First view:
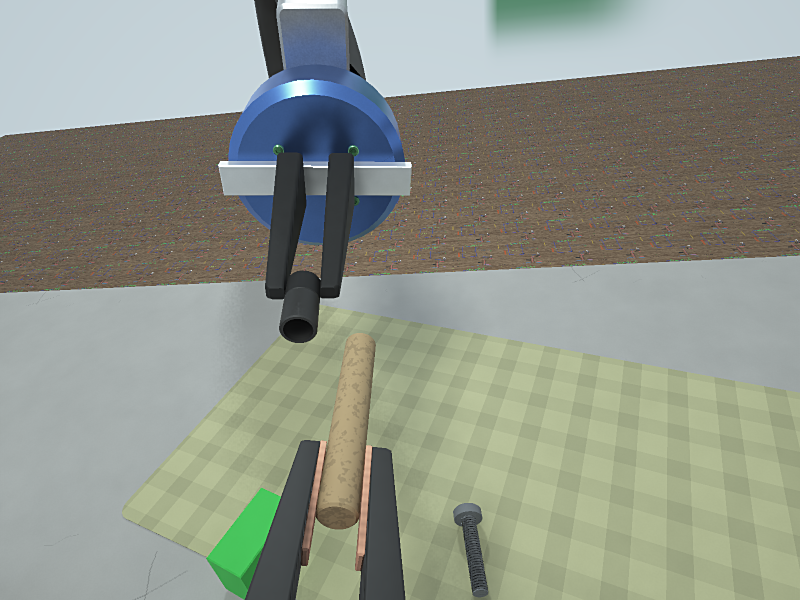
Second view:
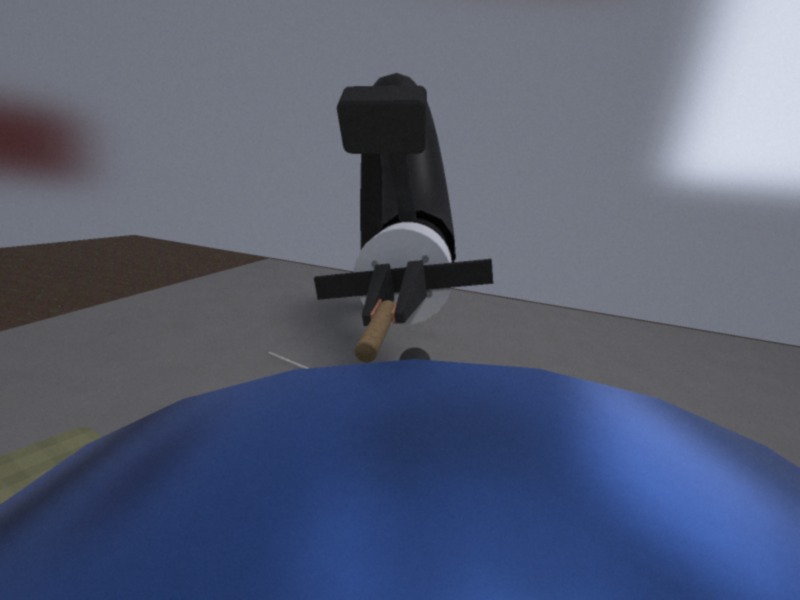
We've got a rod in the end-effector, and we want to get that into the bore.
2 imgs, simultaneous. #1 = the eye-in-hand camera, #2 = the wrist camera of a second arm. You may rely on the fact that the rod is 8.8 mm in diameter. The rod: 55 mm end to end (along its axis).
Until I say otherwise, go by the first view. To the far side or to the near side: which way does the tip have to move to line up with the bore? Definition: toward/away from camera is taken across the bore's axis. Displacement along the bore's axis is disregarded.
Far side
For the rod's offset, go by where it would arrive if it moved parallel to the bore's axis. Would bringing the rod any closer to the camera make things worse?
Yes
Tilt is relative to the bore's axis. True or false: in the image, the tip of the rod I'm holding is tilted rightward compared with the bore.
True
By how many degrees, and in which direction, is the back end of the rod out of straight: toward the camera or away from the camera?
4.4°, toward the camera
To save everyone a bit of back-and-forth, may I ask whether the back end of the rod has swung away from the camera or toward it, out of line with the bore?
Toward
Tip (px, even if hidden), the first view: (360, 343)
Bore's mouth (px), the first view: (298, 330)
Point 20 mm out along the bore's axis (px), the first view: (291, 379)
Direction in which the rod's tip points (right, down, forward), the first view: [0.03, -0.55, 0.84]
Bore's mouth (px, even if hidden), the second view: (414, 362)
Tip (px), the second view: (365, 352)
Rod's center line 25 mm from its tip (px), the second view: (377, 329)
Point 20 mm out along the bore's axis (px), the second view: (414, 344)
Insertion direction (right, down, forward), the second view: [-0.03, 0.21, -0.98]
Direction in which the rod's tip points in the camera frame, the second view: [-0.13, 0.29, -0.95]
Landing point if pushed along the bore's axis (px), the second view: (362, 359)
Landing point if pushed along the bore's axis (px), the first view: (360, 326)
